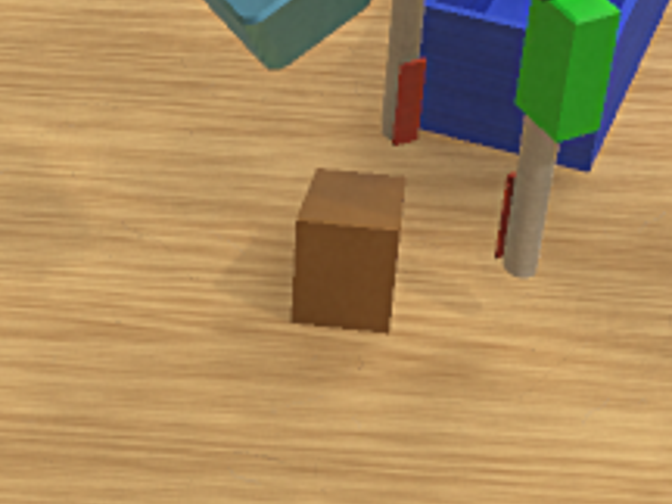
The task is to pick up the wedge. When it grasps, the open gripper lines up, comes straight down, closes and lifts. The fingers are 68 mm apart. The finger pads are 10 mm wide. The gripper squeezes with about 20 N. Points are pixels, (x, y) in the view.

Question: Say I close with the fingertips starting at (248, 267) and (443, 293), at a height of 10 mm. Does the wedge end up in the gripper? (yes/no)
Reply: yes
